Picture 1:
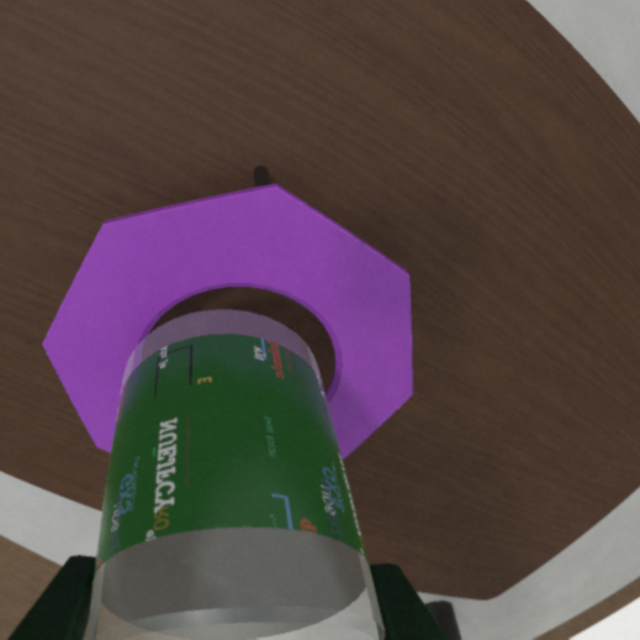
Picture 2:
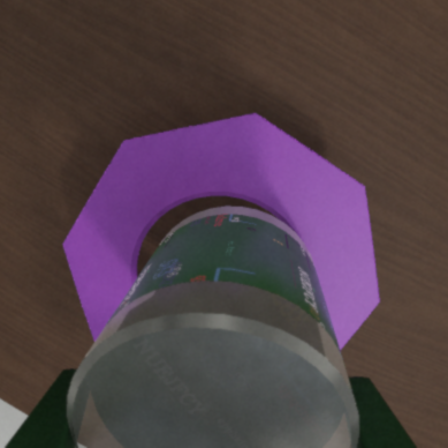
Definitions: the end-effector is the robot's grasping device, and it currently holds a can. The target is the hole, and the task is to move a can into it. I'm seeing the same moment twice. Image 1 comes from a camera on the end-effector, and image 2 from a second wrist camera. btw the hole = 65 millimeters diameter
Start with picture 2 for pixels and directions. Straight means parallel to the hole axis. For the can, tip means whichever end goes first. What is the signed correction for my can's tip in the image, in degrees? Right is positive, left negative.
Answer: -3°
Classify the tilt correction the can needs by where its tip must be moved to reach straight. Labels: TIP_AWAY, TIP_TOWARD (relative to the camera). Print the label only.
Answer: TIP_TOWARD
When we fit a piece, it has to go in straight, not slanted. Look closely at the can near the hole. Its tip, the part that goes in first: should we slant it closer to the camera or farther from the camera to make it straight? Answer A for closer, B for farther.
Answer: A
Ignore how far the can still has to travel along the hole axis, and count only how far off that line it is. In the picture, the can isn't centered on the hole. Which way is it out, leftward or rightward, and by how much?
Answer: Rightward, 5.5 mm
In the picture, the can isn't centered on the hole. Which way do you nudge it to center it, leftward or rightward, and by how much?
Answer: Leftward, 5.5 mm
